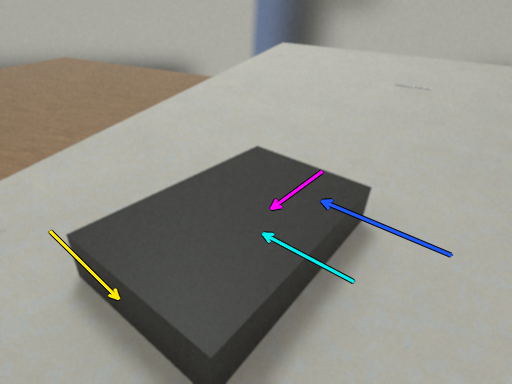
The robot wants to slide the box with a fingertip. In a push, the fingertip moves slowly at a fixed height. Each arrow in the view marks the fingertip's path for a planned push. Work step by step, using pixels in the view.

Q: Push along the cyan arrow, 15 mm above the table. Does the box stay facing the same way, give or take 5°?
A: Center of mass: (242, 226)
Path: (352, 281) to (263, 234)
Looking along the push, its line passes 1 mm left of the center of mass.
That leaves almost no lever to turn it.
Answer: Yes
